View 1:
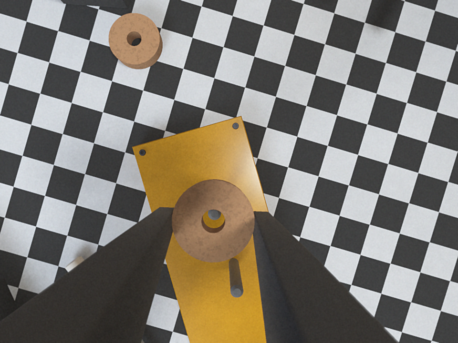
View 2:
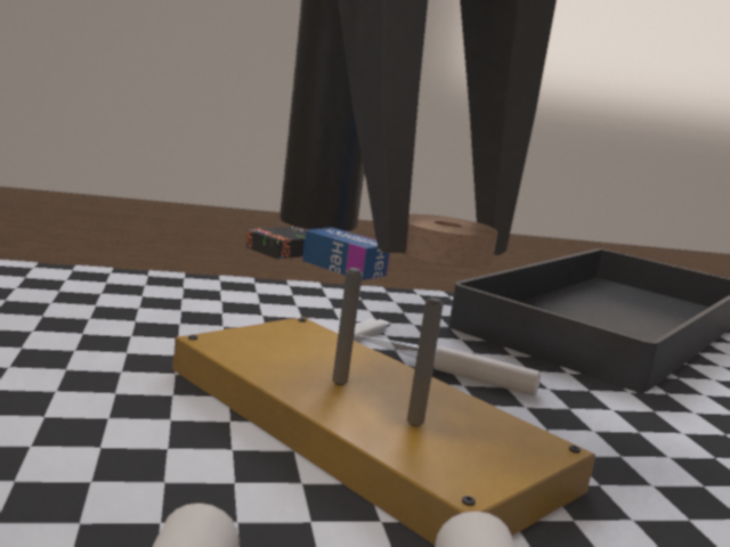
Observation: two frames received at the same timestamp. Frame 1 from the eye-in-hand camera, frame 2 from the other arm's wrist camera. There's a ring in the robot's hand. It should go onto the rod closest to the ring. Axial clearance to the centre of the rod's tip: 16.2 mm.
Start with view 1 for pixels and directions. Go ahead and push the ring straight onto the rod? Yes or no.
Yes. It's lined up and straight, so push it straight on.
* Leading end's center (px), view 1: (214, 217)
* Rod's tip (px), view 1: (214, 213)
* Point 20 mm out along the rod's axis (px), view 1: (213, 221)
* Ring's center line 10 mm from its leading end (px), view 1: (213, 221)
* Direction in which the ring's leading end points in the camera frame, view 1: [-0.01, -0.02, 1.00]
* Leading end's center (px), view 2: (443, 254)
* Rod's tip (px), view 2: (434, 299)
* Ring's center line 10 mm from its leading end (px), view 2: (447, 225)
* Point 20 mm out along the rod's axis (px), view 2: (443, 242)
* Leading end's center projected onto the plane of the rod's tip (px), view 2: (435, 300)
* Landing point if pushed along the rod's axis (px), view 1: (214, 211)
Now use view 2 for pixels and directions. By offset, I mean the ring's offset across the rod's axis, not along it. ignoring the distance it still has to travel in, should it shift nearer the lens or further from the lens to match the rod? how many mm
further from the lens, 1.0 mm
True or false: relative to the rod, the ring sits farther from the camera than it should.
False
